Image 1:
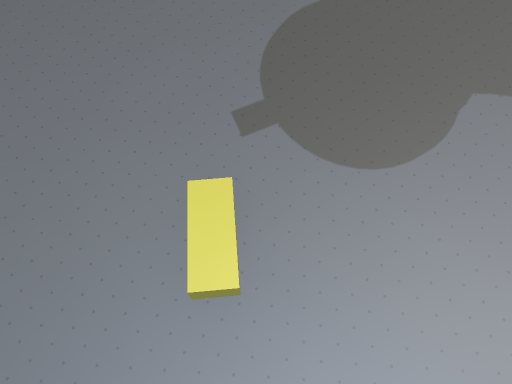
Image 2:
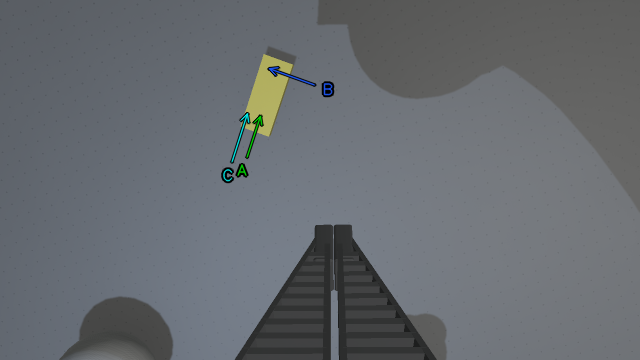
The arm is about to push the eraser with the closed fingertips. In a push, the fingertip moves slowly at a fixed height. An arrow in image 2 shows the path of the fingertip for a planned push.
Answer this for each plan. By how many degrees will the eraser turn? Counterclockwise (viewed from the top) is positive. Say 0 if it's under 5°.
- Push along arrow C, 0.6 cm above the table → -9
